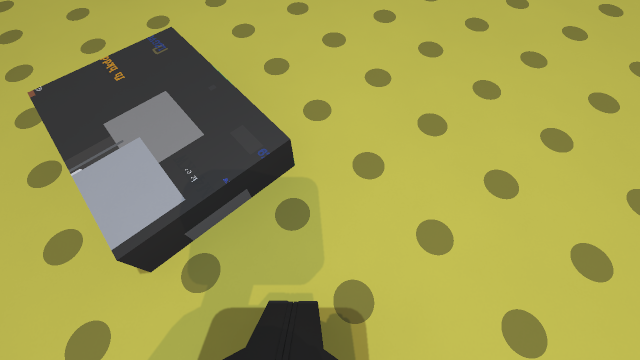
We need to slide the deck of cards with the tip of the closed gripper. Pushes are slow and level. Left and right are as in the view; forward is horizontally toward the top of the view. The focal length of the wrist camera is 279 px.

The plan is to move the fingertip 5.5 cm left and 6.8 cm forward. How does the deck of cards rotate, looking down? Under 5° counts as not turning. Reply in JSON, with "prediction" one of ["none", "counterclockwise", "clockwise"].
{"prediction": "none"}

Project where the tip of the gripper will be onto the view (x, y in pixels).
[178, 152]

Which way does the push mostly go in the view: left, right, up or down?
up

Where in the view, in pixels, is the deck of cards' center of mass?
[162, 129]

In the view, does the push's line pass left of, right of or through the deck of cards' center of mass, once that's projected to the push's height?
Through it

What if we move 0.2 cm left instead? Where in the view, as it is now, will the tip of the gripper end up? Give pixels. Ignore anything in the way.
[286, 322]
